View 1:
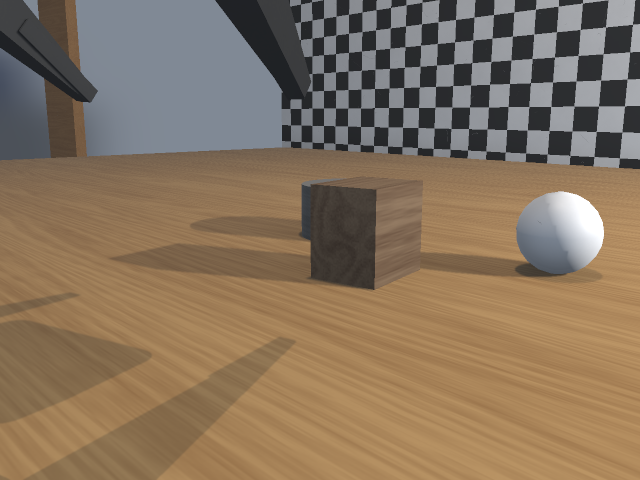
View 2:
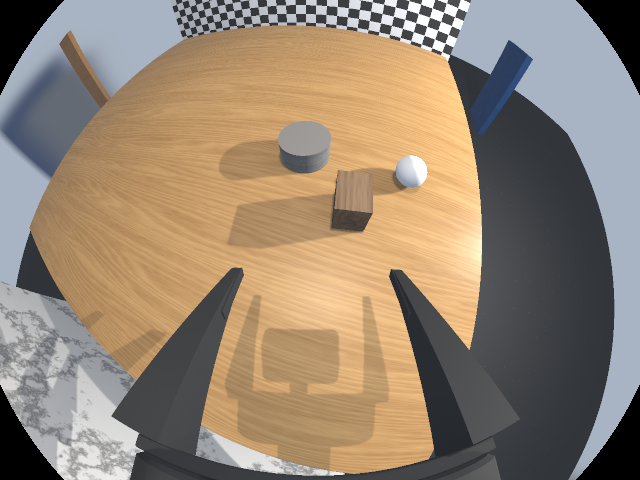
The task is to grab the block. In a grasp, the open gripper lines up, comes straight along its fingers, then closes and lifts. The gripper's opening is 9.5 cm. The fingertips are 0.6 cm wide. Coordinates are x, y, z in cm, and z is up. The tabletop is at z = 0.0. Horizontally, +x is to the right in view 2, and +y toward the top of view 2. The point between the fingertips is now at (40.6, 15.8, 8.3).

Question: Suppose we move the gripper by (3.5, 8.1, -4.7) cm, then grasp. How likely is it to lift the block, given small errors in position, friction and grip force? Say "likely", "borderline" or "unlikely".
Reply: likely

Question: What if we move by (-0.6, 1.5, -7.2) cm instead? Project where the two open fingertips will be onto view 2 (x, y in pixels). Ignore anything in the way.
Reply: (262, 271) and (359, 272)

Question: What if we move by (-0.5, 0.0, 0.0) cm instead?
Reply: (235, 270) and (382, 273)
